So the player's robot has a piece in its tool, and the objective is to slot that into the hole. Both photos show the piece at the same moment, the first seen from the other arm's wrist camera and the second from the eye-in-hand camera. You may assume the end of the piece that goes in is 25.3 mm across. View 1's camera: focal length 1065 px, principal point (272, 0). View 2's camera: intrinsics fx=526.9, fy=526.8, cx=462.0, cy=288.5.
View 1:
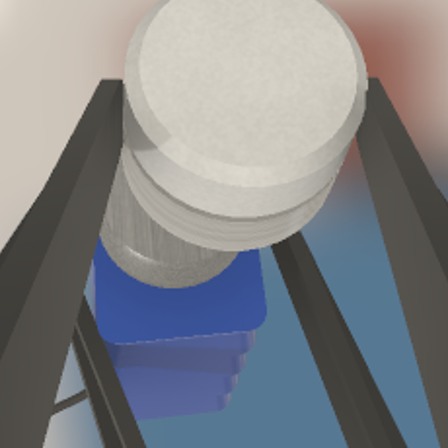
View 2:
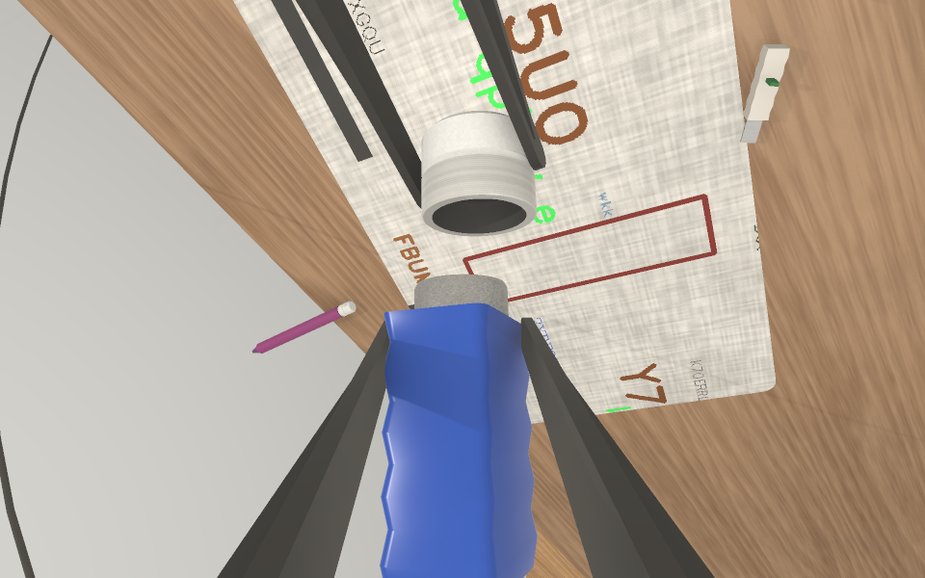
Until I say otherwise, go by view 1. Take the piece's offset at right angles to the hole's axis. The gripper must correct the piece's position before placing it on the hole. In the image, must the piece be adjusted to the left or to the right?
To the right
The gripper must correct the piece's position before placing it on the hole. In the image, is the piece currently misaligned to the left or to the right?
To the left
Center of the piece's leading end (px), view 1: (177, 190)
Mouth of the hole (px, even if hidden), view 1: (230, 148)
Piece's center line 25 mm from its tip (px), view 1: (168, 246)
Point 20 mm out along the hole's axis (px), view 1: (217, 201)
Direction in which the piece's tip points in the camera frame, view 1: [0.14, -0.55, -0.83]
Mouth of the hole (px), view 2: (479, 217)
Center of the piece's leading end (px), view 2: (460, 285)
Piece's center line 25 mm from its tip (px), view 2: (462, 378)
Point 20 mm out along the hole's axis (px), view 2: (481, 288)
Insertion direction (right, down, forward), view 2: [-0.02, -0.97, 0.24]
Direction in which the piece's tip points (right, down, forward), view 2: [-0.02, -0.97, 0.24]
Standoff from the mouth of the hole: 18 mm
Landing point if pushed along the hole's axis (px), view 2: (459, 223)
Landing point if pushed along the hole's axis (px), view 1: (185, 140)
